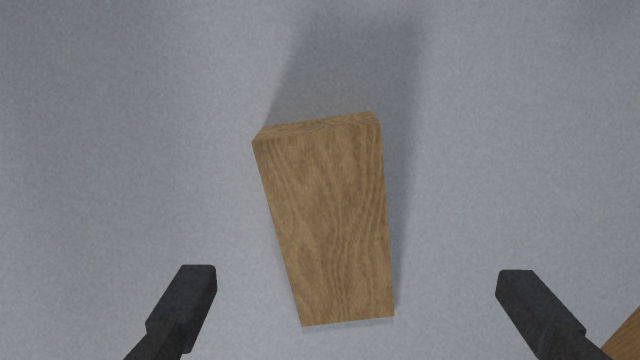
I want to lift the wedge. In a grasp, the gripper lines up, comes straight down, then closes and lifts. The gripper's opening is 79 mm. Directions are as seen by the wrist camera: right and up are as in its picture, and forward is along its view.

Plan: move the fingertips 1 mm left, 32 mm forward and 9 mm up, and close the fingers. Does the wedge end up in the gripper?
No.

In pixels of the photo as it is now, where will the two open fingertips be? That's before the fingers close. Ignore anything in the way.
[237, 232] and [454, 235]

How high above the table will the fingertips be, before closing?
17 mm

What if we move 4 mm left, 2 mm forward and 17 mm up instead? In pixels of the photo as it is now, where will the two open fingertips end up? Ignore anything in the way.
[205, 219] and [478, 223]

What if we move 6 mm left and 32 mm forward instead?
[222, 256] and [440, 260]
